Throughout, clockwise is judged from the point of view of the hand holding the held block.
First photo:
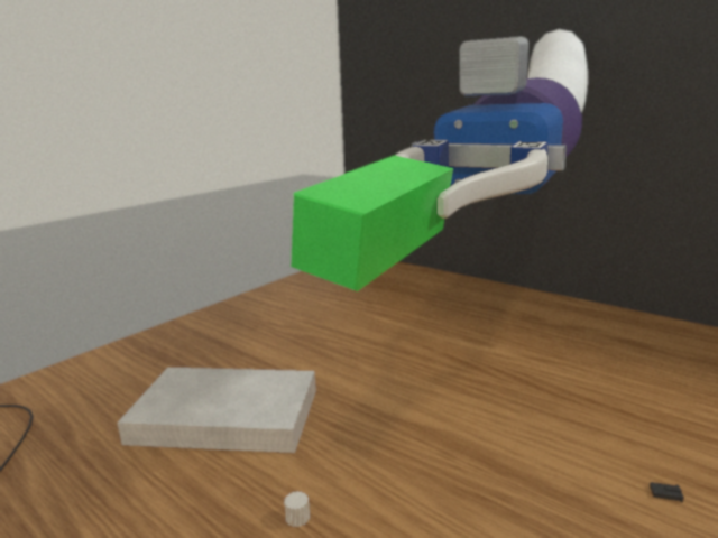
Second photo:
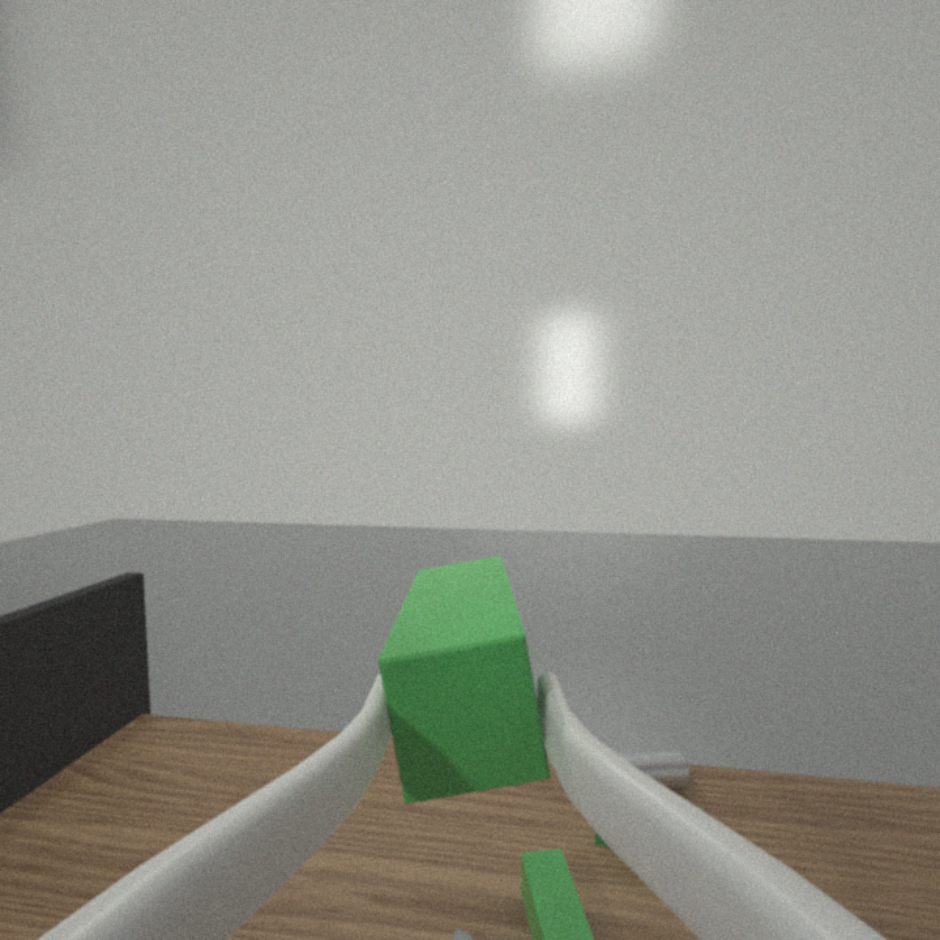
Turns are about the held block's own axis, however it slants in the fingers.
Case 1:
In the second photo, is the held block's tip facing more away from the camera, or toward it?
Away

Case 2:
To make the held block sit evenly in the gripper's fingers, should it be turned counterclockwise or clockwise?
Clockwise
